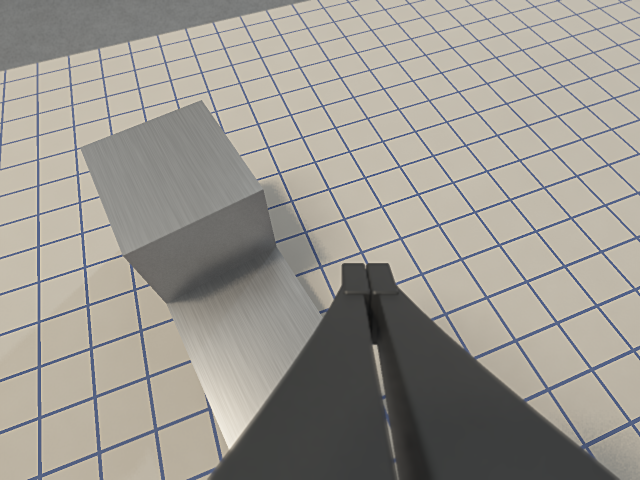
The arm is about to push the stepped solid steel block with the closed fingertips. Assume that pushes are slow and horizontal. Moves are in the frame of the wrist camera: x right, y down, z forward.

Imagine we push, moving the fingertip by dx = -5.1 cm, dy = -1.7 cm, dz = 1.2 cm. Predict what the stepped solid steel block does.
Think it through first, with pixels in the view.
The push goes from (364, 286) to (206, 231).
In the view, it goes mostly left.
The center of mass is at (212, 252). Projected to the push's height, it's at (200, 229).
The push's line passes through the center of mass.
Pushing left, through the center of mass, slides it with almost no turn.
Answer: It slides along with almost no turn.

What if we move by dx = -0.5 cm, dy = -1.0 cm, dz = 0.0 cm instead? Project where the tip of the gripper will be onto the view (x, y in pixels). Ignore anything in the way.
(346, 252)
